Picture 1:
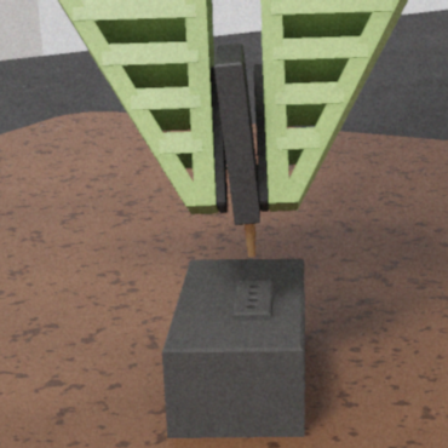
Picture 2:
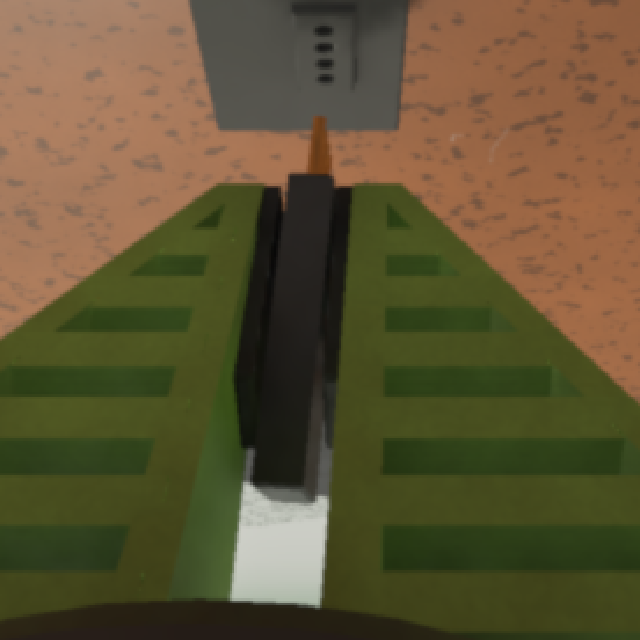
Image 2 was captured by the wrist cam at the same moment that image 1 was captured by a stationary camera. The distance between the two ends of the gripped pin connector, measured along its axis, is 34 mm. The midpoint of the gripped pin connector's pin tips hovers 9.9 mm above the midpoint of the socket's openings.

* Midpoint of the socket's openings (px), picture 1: (253, 295)
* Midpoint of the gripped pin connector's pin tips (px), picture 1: (252, 244)
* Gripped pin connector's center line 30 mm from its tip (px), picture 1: (232, 79)
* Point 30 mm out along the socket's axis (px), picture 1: (248, 133)
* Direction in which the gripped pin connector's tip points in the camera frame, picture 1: [0.08, 0.89, 0.44]
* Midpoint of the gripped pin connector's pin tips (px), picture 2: (323, 137)
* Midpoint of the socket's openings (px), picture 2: (325, 56)
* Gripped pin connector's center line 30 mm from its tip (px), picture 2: (290, 443)
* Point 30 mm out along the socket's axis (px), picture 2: (318, 328)
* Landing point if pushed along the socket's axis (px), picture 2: (325, 57)
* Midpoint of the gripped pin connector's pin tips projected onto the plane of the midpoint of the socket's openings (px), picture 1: (253, 296)

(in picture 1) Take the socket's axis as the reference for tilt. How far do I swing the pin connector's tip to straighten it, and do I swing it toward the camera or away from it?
3.8°, toward the camera

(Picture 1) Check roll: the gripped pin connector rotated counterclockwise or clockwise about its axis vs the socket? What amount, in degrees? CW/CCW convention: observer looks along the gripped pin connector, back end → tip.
Counterclockwise, 2.2°

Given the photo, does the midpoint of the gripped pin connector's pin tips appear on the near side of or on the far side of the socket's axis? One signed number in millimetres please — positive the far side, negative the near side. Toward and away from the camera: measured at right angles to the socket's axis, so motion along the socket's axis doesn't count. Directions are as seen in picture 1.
0

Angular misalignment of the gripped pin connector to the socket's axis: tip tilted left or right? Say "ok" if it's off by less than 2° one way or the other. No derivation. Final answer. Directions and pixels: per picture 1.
Right
